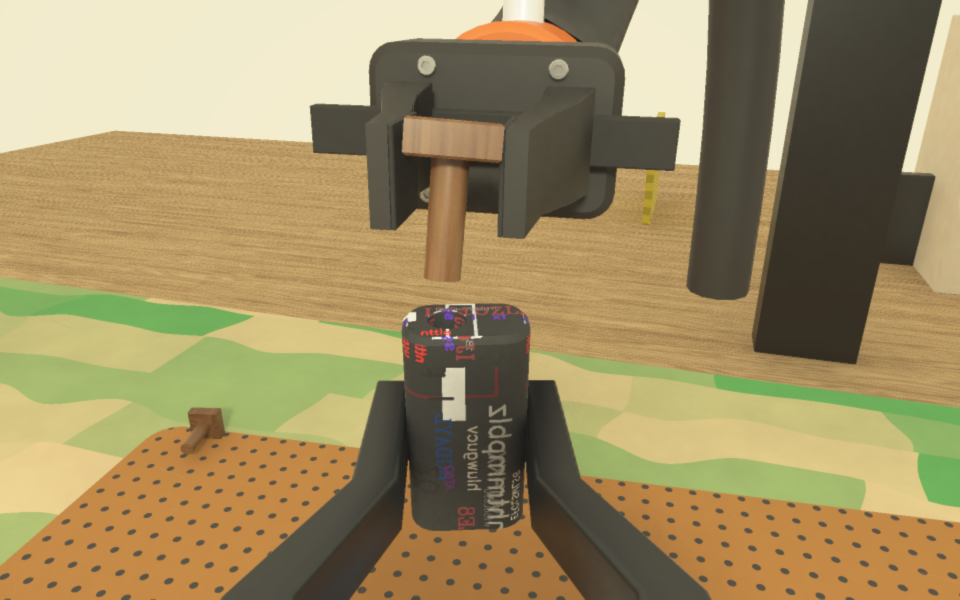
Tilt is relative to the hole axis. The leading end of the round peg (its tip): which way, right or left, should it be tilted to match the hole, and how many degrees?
Right, 5°

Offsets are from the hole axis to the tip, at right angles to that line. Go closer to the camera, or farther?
Closer.

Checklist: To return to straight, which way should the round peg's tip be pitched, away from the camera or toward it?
The tip should be pitched 15° away from the camera.

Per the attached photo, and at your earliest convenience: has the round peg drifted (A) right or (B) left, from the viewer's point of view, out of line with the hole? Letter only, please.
B

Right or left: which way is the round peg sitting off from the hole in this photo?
left
